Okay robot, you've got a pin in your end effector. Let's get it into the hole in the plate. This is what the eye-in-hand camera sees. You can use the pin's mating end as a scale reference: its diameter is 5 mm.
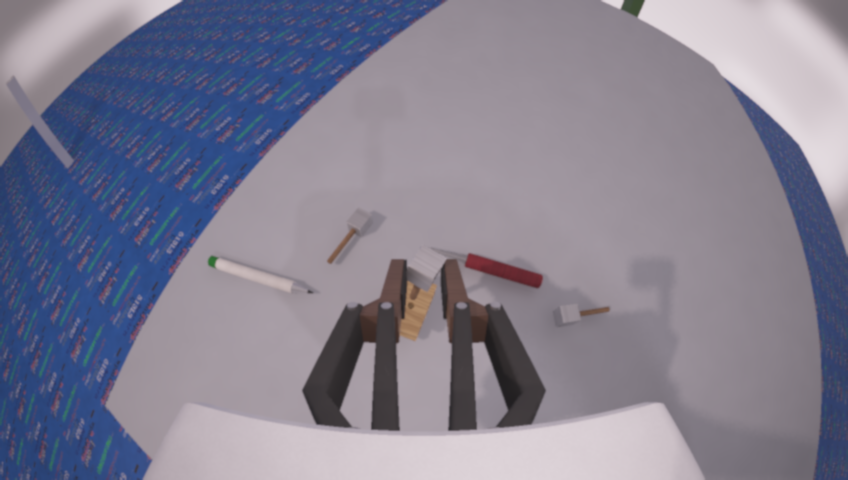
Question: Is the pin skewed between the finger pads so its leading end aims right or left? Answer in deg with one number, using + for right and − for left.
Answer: -10

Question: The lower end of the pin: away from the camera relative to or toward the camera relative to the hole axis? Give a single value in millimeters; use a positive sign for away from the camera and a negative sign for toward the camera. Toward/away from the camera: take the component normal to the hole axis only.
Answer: 0

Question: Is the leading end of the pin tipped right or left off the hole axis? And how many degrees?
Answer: Left, 6°

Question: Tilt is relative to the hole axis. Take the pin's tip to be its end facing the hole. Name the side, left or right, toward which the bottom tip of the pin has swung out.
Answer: left
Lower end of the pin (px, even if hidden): (413, 296)
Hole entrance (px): (410, 305)
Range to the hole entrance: 24.2 cm
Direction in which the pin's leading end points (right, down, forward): [-0.17, 0.48, 0.86]
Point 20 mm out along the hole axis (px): (411, 296)
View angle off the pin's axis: 20°
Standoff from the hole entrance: 21 mm
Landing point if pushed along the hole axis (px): (411, 306)
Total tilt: 6°
